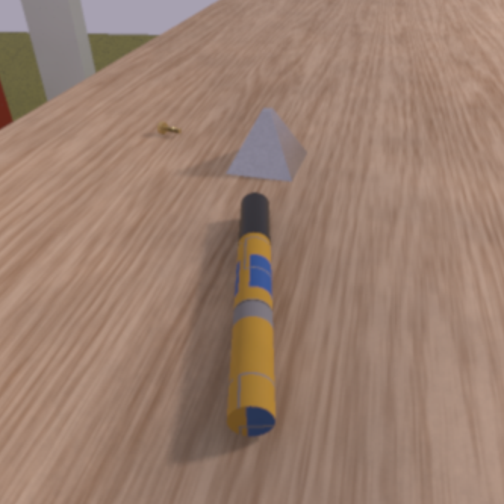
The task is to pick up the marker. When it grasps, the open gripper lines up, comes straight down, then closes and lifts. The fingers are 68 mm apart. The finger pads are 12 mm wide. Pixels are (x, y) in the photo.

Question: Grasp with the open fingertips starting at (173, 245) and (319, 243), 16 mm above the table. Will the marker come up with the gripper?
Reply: No
